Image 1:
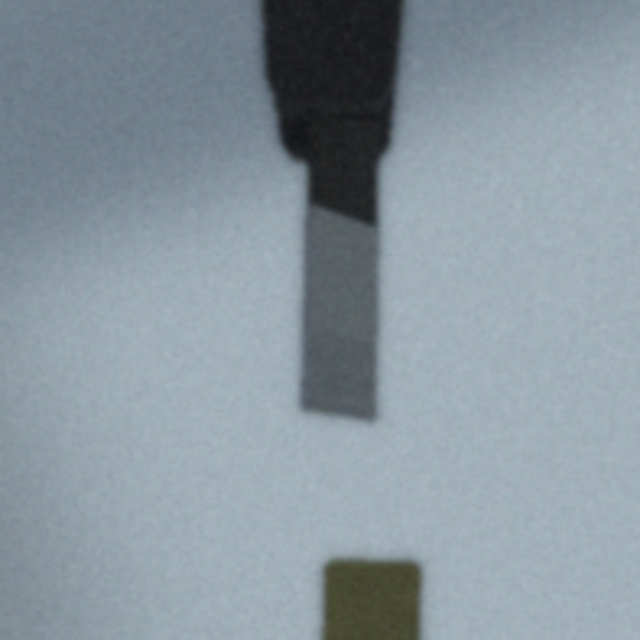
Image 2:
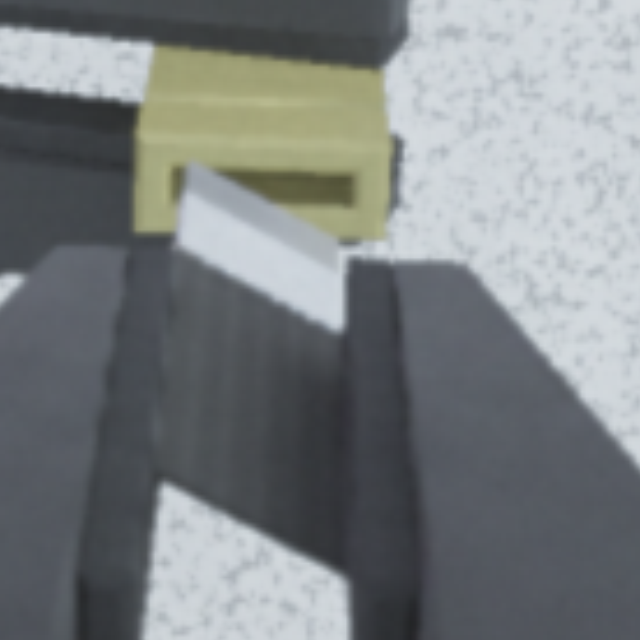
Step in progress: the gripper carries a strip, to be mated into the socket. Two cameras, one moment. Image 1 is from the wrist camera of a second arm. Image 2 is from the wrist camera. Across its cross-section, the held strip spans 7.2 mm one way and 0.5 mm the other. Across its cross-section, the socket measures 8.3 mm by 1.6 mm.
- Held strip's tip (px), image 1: (339, 418)
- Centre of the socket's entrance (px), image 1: (372, 558)
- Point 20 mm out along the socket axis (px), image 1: (380, 158)
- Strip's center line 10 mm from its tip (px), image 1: (343, 218)
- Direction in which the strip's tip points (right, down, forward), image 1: [-0.02, 1.00, -0.03]
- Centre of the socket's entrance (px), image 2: (262, 189)
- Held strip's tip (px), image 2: (261, 204)
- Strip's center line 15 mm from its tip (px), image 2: (256, 344)
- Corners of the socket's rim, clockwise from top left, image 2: (170, 169), (355, 176), (353, 210), (169, 202)
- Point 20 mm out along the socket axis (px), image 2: (255, 368)
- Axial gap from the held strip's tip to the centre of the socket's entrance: 6.9 mm
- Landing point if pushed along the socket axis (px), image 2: (263, 151)
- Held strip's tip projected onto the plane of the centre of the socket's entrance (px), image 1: (336, 557)
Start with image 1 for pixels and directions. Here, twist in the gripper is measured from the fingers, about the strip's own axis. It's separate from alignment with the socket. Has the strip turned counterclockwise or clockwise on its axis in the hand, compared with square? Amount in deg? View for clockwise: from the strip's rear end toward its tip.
28° clockwise
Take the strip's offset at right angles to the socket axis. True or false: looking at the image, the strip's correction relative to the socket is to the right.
True
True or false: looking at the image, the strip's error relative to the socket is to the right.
False
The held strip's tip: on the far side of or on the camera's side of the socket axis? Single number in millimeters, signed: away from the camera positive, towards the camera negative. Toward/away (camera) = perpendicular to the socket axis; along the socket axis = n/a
0.0
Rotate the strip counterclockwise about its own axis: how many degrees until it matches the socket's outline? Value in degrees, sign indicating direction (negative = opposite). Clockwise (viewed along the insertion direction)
28
